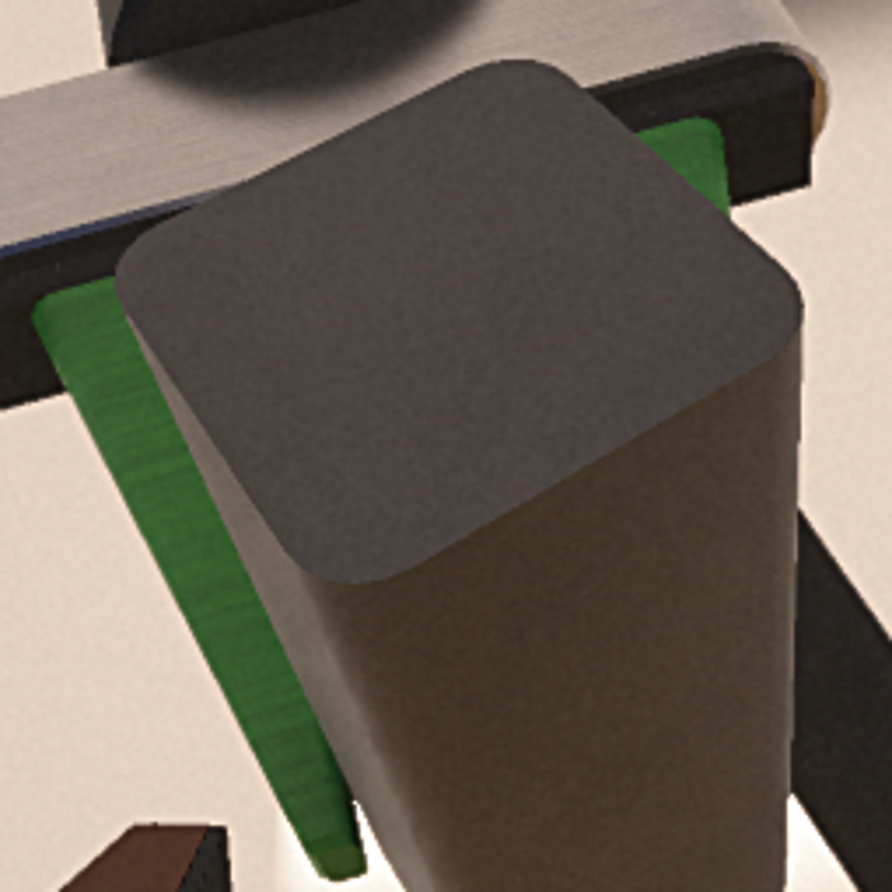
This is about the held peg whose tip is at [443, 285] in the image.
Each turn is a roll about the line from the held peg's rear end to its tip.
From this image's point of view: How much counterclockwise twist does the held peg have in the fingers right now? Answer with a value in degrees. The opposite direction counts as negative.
17

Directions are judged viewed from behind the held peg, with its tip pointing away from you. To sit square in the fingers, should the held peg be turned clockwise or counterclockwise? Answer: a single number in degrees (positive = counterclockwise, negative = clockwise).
17

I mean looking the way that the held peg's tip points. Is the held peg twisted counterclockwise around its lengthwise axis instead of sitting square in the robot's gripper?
No

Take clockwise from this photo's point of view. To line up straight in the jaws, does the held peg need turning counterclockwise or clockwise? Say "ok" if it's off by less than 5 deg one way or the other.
Clockwise
